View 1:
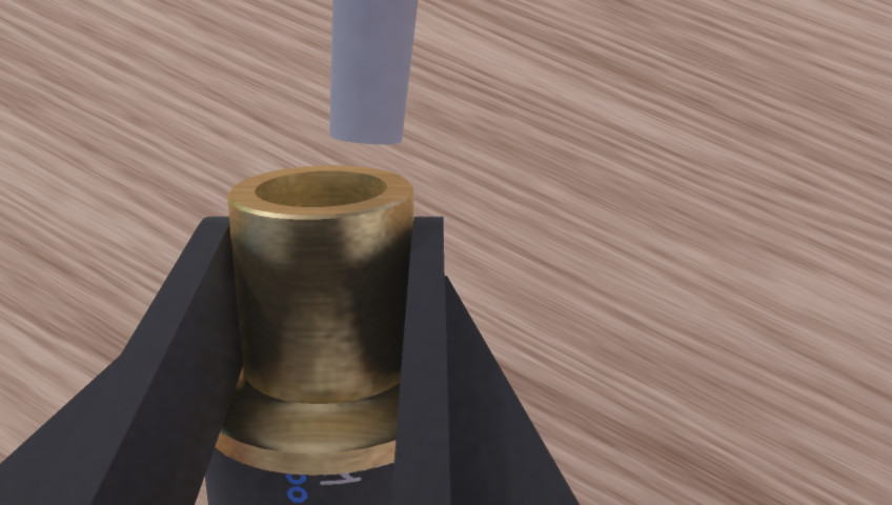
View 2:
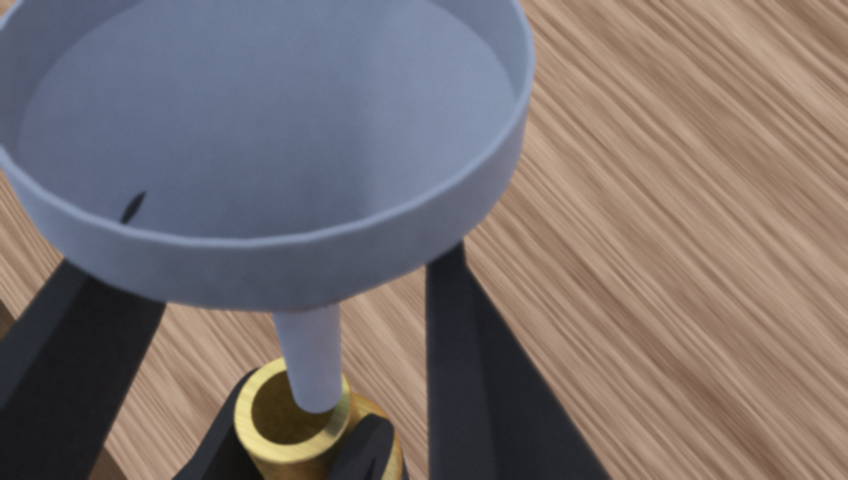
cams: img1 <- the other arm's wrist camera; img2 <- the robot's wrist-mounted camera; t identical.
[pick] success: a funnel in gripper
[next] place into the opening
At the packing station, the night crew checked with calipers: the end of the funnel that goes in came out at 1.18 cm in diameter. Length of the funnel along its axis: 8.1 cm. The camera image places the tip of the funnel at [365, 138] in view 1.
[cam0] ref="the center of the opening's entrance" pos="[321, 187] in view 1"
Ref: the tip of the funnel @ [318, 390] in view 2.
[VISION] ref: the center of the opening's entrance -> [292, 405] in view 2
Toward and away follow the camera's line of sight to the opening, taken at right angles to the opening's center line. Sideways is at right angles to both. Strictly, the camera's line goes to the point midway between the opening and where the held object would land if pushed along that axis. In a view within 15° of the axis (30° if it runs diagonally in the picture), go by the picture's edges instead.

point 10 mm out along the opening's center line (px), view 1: [317, 111]
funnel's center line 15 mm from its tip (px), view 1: [374, 19]
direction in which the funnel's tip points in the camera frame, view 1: [-0.10, 0.96, 0.27]
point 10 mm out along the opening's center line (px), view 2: [281, 381]
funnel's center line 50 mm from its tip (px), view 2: [292, 219]
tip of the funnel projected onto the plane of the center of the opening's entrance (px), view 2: [323, 404]
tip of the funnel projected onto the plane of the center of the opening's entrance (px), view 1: [367, 182]
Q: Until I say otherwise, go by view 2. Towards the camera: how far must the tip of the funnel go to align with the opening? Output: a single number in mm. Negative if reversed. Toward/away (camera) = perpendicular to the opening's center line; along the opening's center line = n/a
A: -3.0
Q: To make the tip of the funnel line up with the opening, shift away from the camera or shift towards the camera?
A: away
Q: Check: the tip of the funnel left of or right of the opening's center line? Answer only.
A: right
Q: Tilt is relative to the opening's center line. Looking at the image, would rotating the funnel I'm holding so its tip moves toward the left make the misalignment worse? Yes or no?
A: Yes
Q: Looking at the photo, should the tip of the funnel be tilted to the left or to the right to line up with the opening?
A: To the right.
